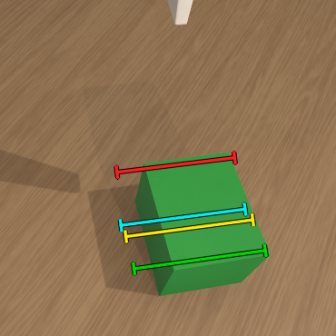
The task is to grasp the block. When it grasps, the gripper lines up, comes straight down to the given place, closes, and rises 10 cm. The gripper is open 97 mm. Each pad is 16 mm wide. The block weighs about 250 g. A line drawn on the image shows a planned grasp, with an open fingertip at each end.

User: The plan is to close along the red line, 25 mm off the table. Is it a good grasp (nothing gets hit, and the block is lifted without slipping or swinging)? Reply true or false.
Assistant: false
